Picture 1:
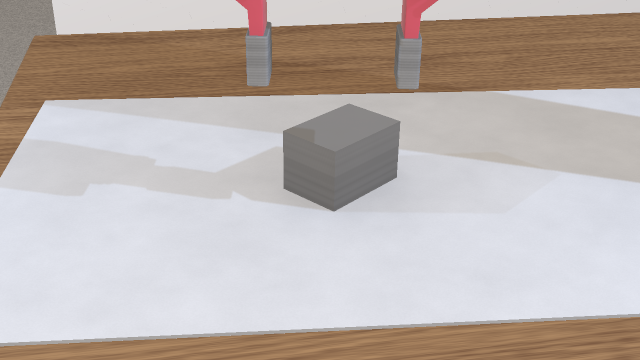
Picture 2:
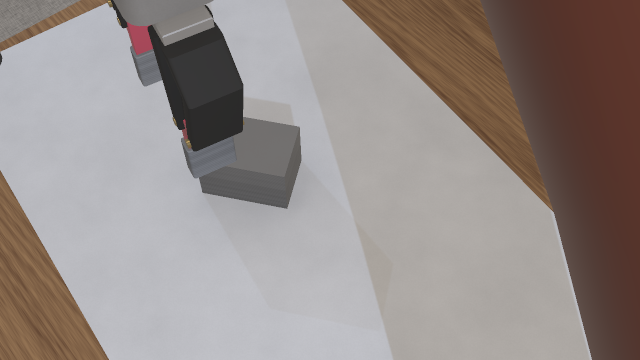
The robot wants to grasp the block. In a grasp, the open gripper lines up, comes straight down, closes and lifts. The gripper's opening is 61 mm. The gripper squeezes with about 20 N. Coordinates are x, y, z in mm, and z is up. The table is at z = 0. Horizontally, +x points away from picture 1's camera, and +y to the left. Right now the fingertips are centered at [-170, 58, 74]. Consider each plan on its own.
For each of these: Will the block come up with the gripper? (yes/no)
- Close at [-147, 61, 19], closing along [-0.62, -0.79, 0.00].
yes
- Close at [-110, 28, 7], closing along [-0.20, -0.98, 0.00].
no
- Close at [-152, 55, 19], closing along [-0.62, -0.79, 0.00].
yes
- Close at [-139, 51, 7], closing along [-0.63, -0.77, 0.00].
yes
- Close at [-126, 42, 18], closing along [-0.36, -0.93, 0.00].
yes
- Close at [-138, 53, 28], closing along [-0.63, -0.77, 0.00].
yes
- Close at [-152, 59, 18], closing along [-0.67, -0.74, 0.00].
yes
